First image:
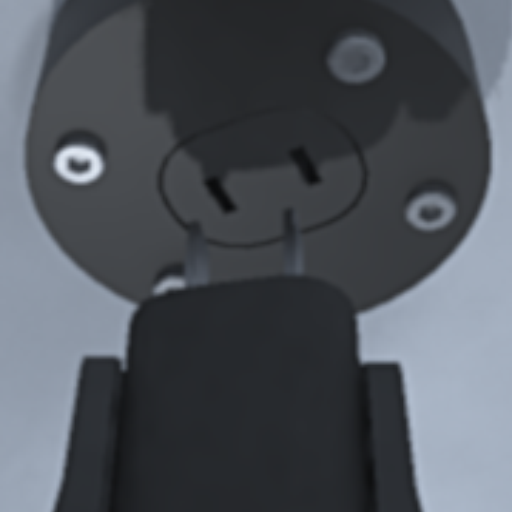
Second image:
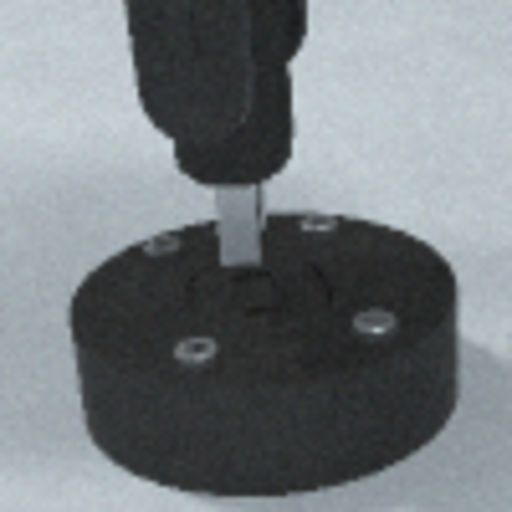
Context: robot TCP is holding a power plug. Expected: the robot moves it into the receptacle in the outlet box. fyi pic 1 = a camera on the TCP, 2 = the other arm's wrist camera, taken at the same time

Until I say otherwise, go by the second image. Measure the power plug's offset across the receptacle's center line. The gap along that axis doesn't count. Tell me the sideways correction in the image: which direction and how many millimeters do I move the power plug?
Right, 1.8 mm
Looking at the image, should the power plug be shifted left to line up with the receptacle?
No
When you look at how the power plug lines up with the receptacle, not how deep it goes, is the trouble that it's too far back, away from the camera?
Yes
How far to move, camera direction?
2.8 mm toward the camera.
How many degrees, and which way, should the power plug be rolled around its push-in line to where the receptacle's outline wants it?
14° counterclockwise.
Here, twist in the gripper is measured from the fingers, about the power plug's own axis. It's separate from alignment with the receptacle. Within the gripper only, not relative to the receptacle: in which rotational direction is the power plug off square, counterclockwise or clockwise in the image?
Counterclockwise
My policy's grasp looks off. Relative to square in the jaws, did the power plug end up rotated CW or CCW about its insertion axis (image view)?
CCW
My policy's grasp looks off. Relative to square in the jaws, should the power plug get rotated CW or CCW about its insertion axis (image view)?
CW
